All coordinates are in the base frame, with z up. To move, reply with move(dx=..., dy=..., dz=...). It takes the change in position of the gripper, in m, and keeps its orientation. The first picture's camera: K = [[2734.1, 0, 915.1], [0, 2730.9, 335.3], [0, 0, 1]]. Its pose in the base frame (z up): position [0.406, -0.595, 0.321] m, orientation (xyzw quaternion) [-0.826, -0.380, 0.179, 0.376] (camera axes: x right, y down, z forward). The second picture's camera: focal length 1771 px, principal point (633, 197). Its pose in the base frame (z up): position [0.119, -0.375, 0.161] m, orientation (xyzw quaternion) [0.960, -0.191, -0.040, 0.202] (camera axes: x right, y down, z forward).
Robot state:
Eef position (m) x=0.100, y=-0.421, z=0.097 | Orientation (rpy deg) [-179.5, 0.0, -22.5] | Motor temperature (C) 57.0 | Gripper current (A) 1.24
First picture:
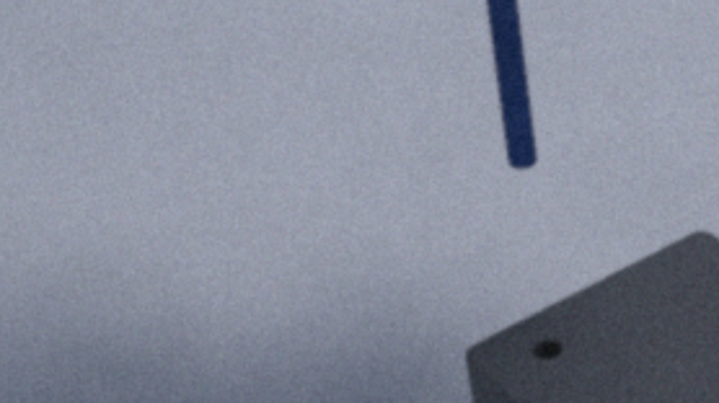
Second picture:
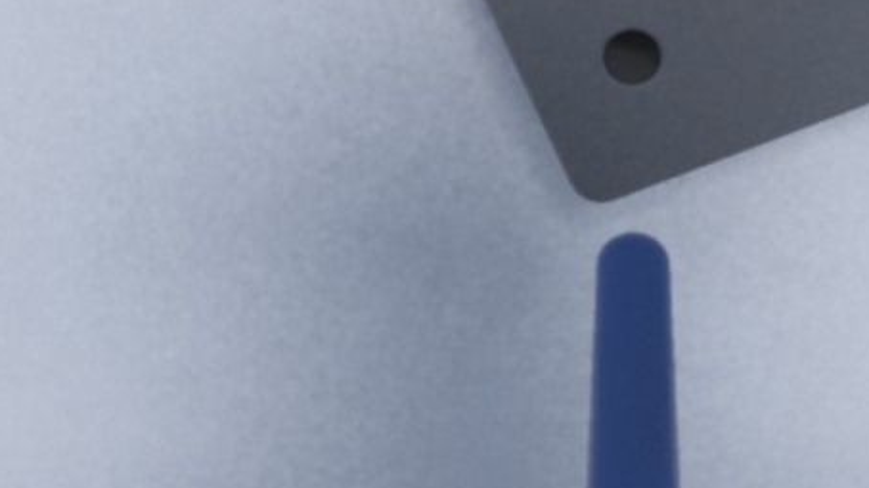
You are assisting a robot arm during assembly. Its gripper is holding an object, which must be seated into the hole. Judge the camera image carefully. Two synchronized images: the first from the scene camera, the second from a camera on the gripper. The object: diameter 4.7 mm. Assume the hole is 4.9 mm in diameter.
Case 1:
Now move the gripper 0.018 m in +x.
move(dx=0.018, dy=0.000, dz=0.000)
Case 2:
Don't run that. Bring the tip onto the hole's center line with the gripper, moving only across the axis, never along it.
move(dx=0.000, dy=0.000, dz=0.000)
